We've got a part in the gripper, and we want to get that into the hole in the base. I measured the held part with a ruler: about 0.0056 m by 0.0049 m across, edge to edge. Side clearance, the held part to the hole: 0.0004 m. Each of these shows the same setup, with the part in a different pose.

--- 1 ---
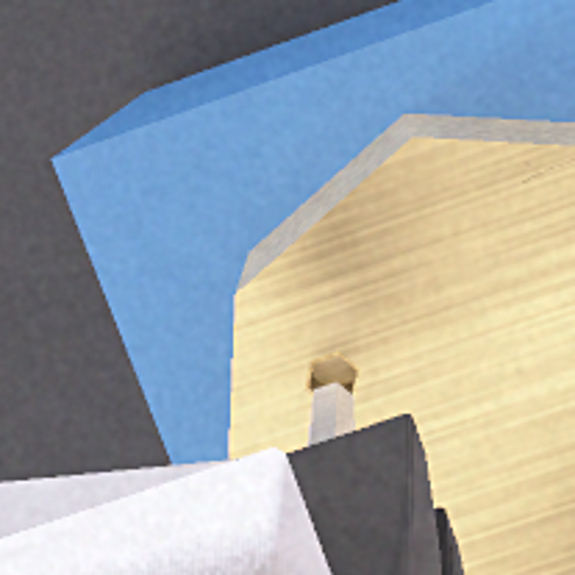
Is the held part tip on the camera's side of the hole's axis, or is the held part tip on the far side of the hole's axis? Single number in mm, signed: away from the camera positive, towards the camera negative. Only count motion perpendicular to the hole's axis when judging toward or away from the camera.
0
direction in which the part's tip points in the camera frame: [0.01, -0.25, 0.97]

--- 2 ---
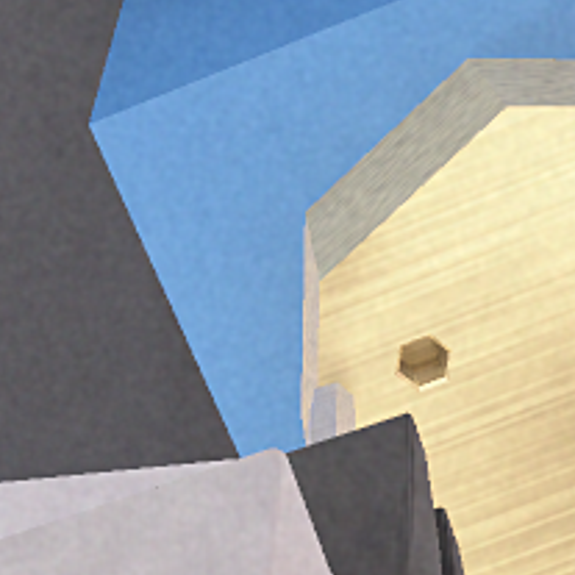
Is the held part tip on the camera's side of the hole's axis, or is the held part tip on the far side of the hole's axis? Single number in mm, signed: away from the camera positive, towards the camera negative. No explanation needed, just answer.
+2
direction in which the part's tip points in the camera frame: [0.01, -0.25, 0.97]

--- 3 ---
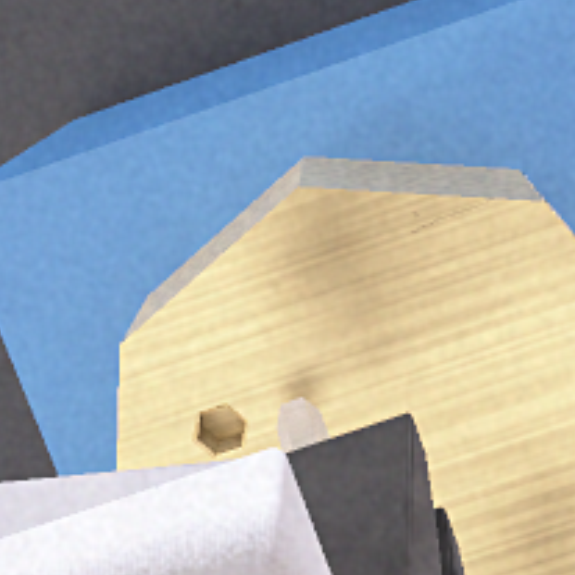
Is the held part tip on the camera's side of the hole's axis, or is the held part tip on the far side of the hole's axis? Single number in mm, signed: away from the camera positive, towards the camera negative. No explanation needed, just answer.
-5
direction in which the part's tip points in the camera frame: [-0.10, -0.21, 0.97]

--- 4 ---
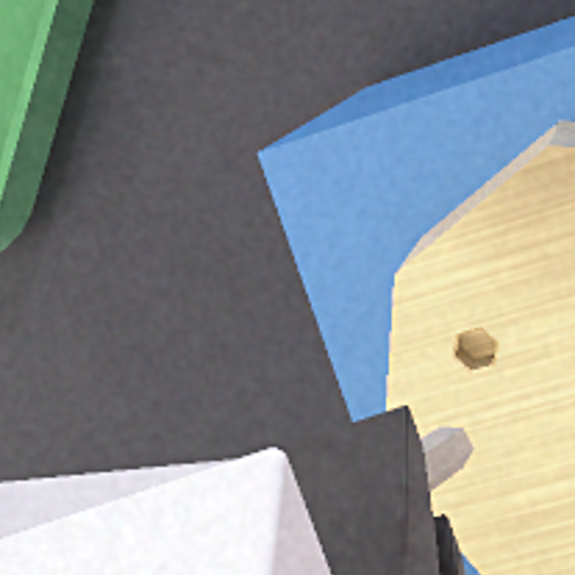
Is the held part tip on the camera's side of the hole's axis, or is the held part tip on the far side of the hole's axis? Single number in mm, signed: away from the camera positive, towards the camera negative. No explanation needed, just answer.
-2
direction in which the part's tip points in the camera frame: [0.35, -0.15, 0.92]

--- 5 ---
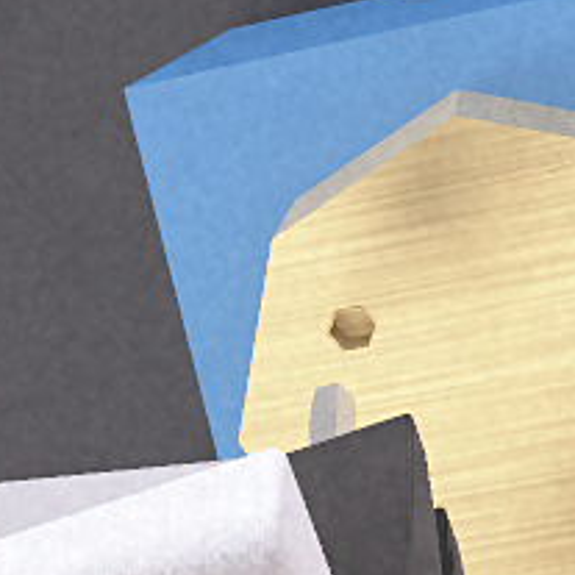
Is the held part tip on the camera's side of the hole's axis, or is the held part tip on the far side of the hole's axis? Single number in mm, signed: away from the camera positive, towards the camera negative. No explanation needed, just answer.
+2
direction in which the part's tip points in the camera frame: [0.01, -0.25, 0.97]

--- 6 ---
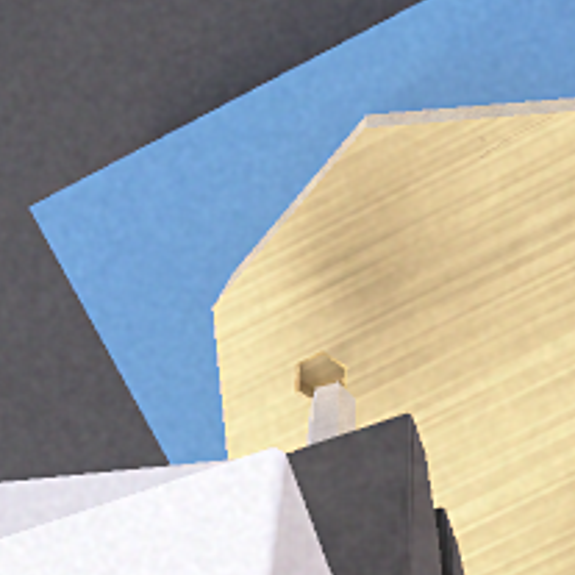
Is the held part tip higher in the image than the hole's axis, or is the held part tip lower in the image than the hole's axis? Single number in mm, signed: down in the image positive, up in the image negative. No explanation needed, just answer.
0
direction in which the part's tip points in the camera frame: [0.01, -0.25, 0.97]

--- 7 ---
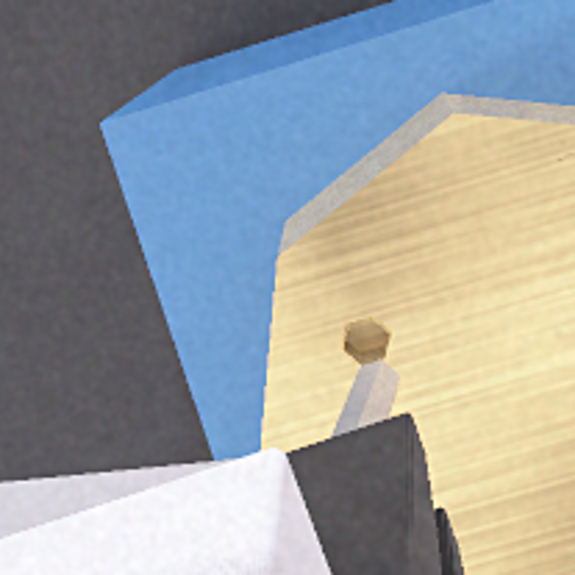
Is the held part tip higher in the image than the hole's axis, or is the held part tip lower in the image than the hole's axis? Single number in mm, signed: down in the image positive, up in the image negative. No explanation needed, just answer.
-1
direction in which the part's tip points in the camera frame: [0.14, -0.32, 0.94]

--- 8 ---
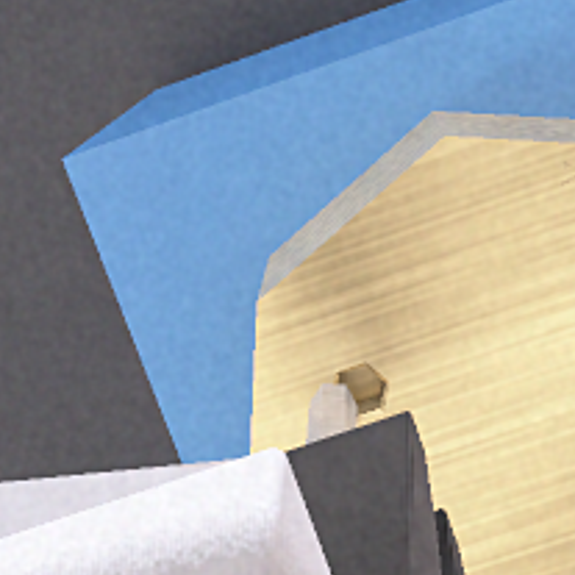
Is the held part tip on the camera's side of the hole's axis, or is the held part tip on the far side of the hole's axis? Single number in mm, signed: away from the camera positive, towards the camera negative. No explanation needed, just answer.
+1
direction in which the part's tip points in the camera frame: [0.01, -0.25, 0.97]
